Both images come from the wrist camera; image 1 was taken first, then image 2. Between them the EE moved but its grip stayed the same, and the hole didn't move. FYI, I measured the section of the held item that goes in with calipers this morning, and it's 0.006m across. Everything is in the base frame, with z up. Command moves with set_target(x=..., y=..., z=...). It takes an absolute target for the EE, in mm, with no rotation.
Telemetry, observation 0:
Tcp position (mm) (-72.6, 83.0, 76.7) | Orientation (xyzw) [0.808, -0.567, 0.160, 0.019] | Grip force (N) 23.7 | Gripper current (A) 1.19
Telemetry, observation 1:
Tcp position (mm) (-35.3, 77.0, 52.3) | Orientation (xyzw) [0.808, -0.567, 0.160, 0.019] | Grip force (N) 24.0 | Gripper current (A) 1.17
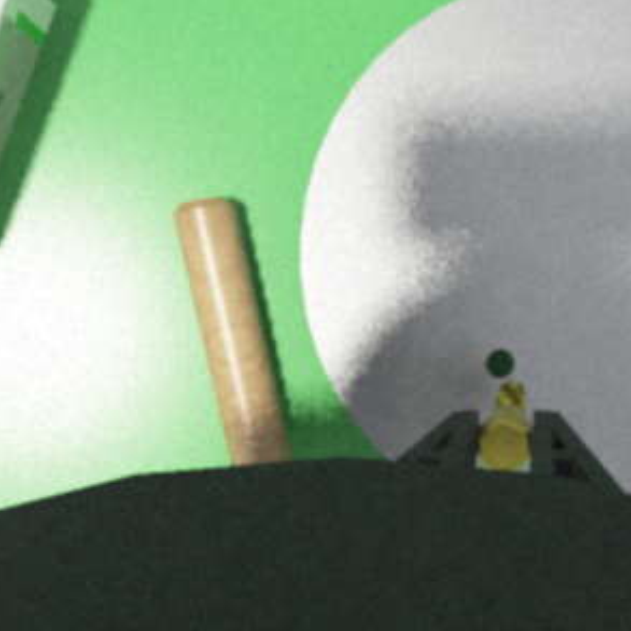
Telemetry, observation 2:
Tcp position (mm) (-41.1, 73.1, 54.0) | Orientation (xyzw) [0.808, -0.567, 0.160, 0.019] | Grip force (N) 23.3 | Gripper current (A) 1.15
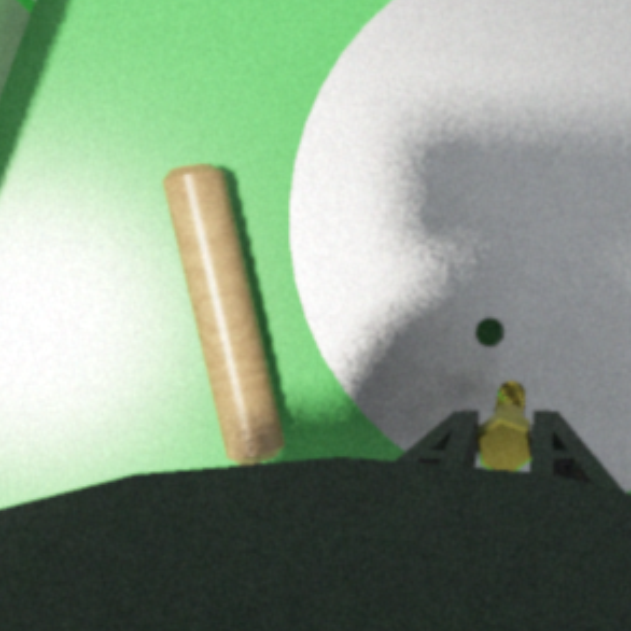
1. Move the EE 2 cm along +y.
set_target(x=-41.1, y=93.1, z=54.0)

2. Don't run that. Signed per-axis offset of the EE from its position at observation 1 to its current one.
(-5.8, -3.9, 1.7)

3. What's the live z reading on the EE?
54.0
